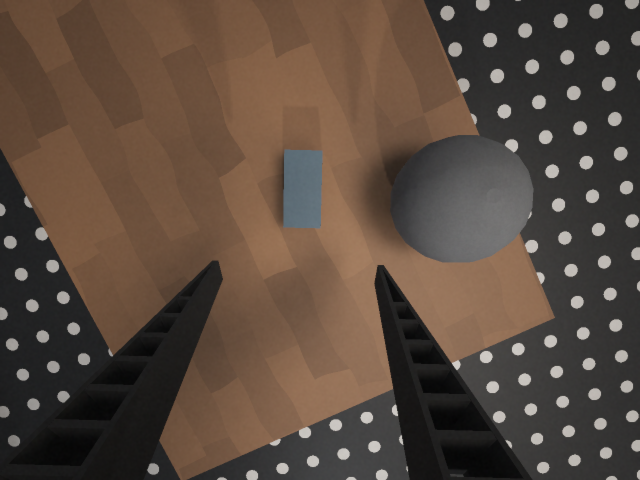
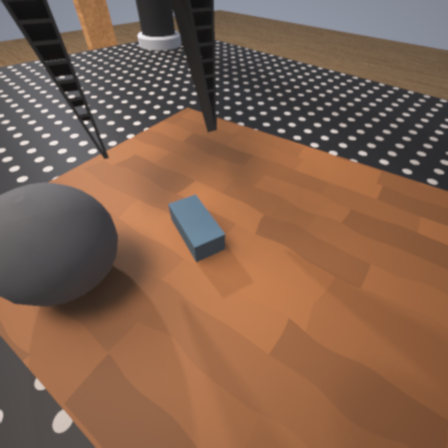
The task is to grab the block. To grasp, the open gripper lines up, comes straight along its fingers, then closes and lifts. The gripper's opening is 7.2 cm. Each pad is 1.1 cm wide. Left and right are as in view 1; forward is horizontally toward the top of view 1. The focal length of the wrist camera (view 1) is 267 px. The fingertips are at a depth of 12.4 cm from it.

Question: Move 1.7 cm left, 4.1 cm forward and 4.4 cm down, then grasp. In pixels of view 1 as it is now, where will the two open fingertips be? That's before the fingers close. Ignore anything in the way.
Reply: [218, 190] and [335, 193]

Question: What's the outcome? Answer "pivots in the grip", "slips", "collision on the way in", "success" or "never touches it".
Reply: success

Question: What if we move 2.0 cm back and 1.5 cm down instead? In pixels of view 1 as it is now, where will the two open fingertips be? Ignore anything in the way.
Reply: [231, 301] and [368, 305]

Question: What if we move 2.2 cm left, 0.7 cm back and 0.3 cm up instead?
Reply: [171, 287] and [329, 291]
